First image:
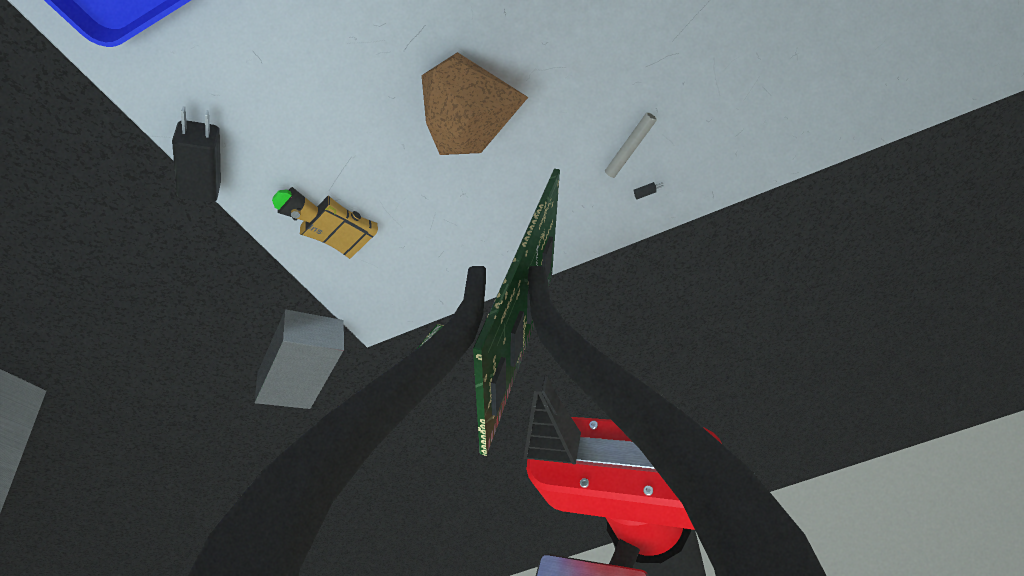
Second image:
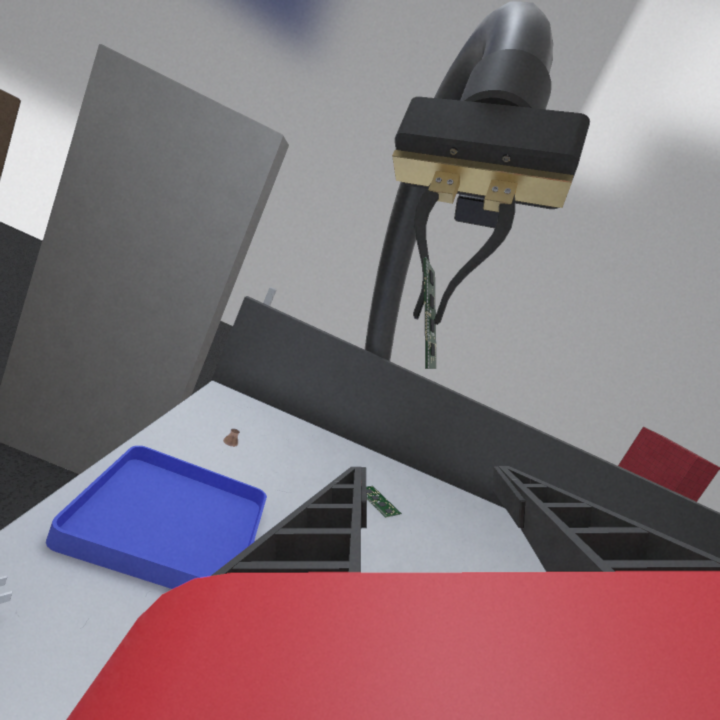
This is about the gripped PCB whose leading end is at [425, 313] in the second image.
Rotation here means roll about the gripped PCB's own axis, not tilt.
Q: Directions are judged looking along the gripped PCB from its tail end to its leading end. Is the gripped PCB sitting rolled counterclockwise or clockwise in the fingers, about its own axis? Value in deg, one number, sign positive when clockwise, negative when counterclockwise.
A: 17

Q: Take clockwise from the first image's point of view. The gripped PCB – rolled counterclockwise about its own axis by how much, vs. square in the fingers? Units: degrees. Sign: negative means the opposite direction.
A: -17

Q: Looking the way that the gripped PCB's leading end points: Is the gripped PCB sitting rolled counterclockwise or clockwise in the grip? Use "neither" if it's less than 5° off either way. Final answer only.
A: Clockwise

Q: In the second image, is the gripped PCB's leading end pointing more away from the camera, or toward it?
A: Toward

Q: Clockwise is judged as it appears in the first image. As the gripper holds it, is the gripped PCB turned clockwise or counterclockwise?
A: Clockwise

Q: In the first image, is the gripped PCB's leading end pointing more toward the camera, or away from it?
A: Away
